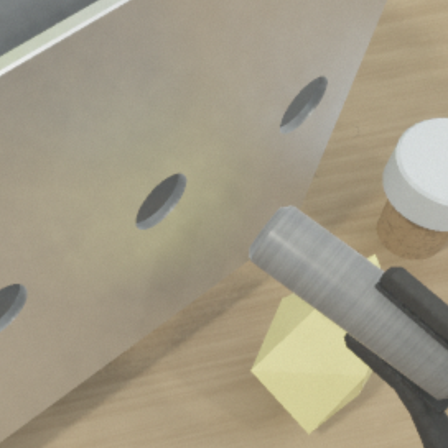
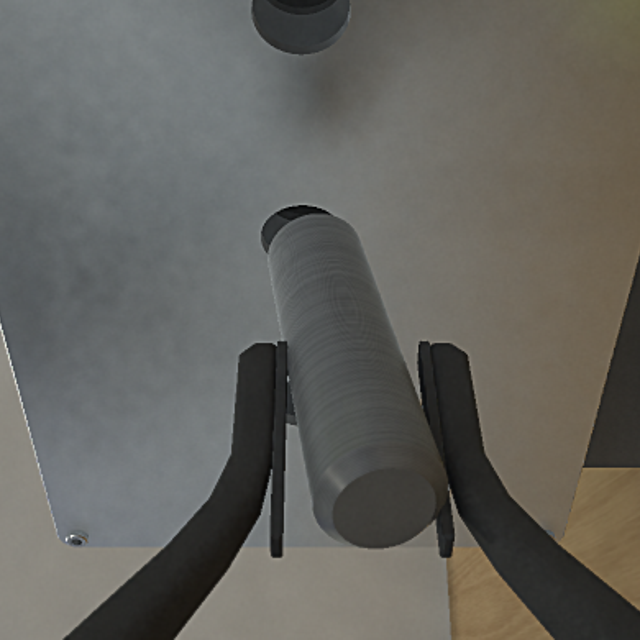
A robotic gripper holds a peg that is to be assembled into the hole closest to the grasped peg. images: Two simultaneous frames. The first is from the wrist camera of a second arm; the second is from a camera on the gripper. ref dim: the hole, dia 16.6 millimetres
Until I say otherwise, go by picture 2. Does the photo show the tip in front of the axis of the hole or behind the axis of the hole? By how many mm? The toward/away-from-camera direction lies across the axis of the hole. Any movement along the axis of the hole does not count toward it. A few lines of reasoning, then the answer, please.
Picture 2: tip at [313, 250], hole at [302, 237]
Picture 1: tip at [264, 229], hole at [161, 202]
Let g be the gap along the axis, d the offset away from picture 2's camera, and s the offset to the right in picture 2
s ≈ 2.0 mm
In picture 2 it looks 2.1 mm out along the axis: 0.66 g + 0.75 d - 0.01 s = 2.1
In picture 1 it looks 23.1 mm out along the axis: 0.91 g - 0.23 d + 0.34 s = 23.1
Solving: g = 20.7 mm, d = -15.4 mm
Answer: 15.4 mm in front

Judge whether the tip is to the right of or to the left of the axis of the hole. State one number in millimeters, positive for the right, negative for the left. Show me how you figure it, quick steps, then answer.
Tip at [313, 250], hole at [302, 237]
Gap along the axis ≈ 20.7 mm
Pushed straight in, it lands at [313, 175]
Its miss has a component of 10.6 px to the right
Scale that way ≈ 5.2 px/mm
Offset = 10.6 / 5.2 = 2.0 mm
Answer: 2.0

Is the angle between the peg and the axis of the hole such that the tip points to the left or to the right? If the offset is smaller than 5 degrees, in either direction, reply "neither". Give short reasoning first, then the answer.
Tip at [313, 250]
50 mm back along its center line: [369, 454]
If it were straight, that would be at [314, 514]
The difference has a component of 53.4 px to the right
At about 8.0 px/mm, that's 53.4 / 8.0 = 6.7 mm
Its back end leans asin(6.7 / 50) = 8° that way, so its tip points to the left
Answer: Left

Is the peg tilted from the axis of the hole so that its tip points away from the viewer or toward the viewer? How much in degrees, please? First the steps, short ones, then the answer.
If it were straight, the peg would be seen about 42° from end-on
It's seen about 31° from end-on
Its back end leans 42 - 31 = 11° toward the viewer, so its tip points away from the viewer
Answer: 11 degrees away
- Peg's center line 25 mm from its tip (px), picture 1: [349, 290]
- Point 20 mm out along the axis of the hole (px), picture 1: [218, 254]
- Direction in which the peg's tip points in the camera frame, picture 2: [-0.13, -0.40, 0.91]
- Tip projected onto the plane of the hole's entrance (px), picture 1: [205, 177]

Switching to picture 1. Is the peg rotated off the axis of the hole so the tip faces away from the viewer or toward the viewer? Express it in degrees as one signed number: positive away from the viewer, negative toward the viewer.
-13
